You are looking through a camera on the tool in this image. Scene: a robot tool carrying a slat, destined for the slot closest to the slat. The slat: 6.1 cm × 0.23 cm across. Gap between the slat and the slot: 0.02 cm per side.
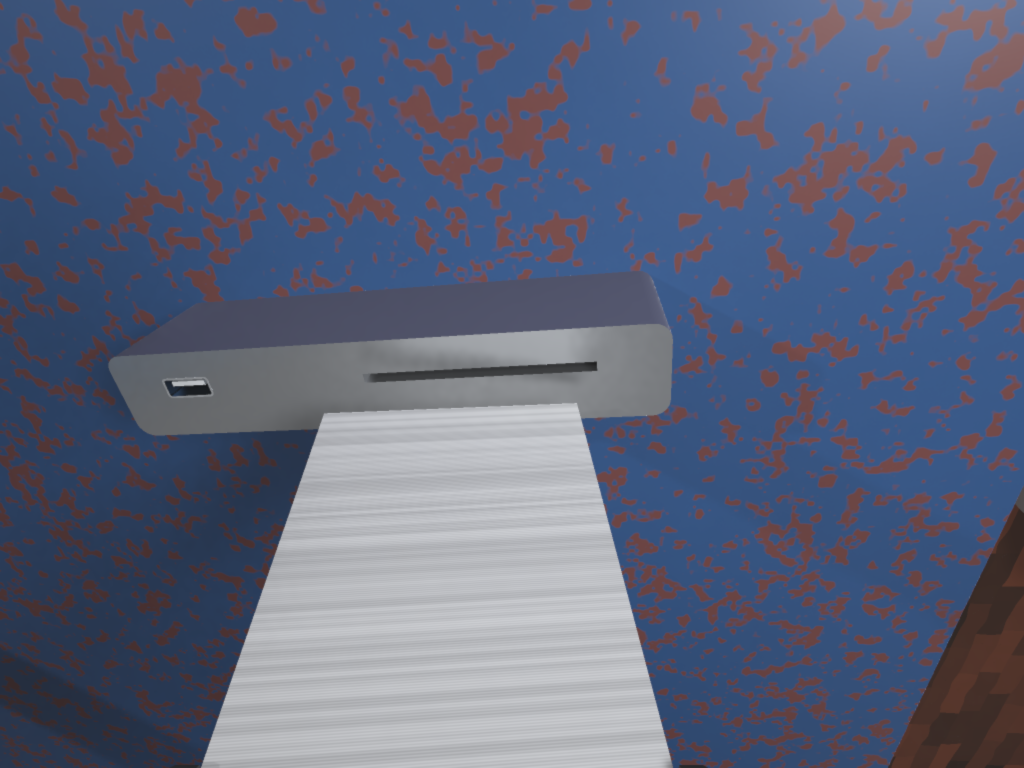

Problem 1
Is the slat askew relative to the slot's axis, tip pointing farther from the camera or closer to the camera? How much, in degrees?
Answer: 2° closer
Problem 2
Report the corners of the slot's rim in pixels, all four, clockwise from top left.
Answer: (362, 374), (596, 361), (597, 370), (364, 382)
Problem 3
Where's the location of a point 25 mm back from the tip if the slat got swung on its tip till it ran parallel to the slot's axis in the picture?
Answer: (430, 476)
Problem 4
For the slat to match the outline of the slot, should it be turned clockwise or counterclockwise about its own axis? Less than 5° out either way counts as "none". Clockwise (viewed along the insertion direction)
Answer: Counterclockwise
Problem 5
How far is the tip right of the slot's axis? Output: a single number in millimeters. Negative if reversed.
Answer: -3
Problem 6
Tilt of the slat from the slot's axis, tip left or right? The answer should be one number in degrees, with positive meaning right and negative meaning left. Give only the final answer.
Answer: -10
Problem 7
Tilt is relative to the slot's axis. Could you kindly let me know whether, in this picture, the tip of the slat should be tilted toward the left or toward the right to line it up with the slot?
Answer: The tip should be tilted toward the right.
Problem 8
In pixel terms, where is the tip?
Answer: (452, 411)
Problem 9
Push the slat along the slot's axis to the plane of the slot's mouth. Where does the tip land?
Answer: (461, 386)
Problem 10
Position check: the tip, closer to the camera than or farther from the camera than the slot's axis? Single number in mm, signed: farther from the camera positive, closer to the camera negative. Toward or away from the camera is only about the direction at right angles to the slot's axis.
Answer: 5
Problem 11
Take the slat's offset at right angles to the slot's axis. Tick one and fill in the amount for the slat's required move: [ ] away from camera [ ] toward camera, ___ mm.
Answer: Toward camera, 5 mm
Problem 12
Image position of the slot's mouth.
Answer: (477, 372)
